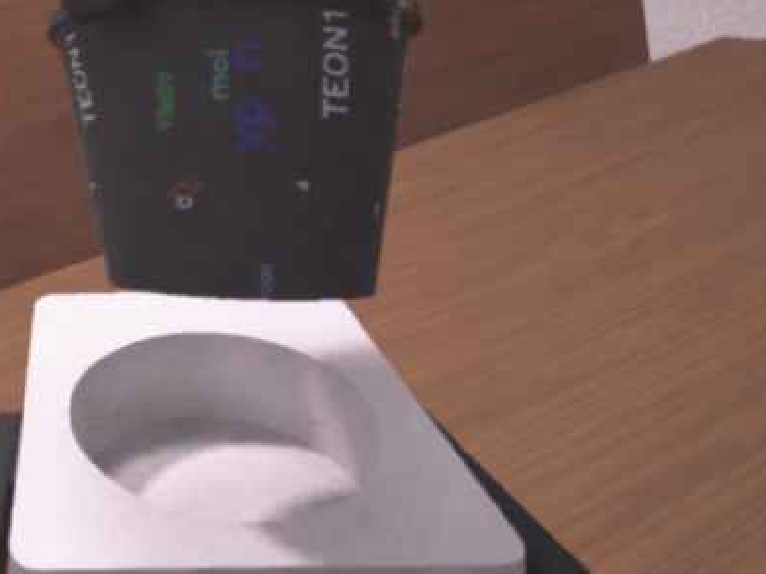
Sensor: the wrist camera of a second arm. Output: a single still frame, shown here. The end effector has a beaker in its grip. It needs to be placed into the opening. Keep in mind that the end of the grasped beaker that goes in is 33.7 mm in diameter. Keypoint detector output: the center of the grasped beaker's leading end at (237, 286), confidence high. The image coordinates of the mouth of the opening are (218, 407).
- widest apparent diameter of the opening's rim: 316 px
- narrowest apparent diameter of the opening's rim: 185 px
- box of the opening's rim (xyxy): [69, 332, 382, 520]
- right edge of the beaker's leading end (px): (373, 291)
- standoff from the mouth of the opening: 16.6 mm
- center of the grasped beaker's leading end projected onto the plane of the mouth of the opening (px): (240, 408)
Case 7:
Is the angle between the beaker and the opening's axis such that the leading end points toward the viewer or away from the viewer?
toward
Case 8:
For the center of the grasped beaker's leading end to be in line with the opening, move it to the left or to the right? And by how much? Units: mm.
2.8 mm left
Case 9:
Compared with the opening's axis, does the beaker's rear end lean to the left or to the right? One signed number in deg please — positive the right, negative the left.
-1
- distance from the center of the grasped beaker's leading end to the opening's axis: 2.8 mm
